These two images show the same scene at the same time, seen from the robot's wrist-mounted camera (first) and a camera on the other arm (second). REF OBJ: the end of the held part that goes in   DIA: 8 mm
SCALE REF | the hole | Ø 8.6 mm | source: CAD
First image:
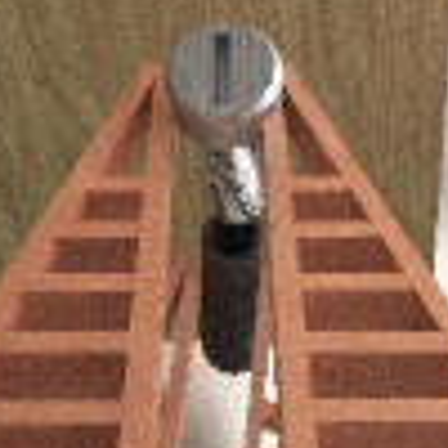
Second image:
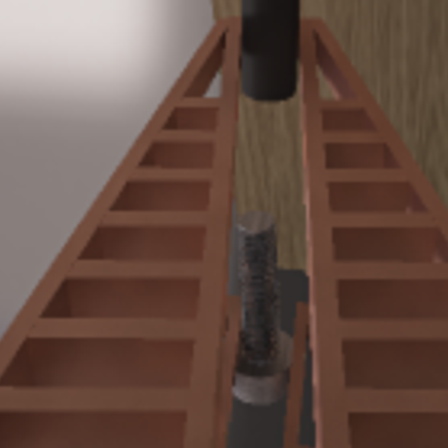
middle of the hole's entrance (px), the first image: (231, 235)
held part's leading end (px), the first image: (238, 200)
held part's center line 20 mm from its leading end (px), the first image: (231, 141)
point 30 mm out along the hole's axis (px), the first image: (229, 148)
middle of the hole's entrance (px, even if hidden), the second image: (269, 88)
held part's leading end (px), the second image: (256, 220)
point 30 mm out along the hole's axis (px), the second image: (267, 213)
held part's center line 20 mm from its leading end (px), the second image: (259, 303)
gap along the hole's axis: 26.4 mm
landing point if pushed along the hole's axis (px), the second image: (258, 106)
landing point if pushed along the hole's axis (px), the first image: (239, 273)
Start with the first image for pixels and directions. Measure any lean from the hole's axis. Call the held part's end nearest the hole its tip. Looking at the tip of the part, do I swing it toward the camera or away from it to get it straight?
Toward
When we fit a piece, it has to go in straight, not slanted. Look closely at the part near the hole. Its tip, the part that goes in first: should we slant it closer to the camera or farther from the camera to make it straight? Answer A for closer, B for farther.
A
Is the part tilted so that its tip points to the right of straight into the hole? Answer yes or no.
yes
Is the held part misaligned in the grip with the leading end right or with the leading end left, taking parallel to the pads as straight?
right
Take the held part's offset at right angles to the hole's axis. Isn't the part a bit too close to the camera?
Yes
